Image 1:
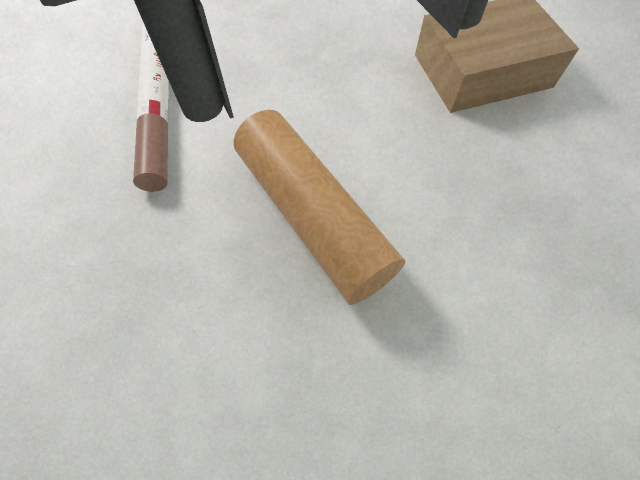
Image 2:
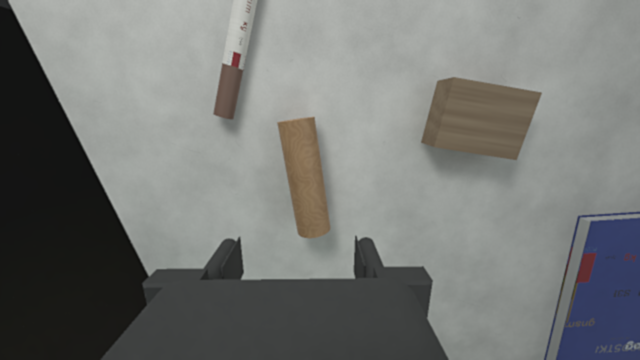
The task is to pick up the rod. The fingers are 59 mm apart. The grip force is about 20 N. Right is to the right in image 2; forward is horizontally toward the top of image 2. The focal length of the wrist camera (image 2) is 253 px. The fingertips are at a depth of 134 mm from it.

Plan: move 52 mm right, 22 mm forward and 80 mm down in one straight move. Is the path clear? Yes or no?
Yes
